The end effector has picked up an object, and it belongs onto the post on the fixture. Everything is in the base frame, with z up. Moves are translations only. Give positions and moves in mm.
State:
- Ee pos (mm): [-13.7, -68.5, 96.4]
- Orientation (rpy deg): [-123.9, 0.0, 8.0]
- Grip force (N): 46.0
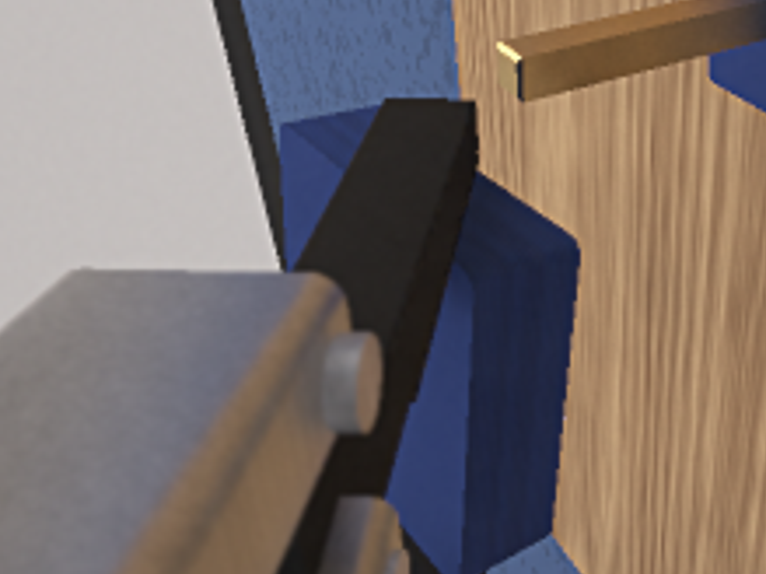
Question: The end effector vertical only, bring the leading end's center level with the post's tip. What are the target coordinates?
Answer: [-13.7, -68.5, 82.4]

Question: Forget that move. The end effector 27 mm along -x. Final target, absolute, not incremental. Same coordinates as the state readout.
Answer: [-40.7, -68.5, 96.4]
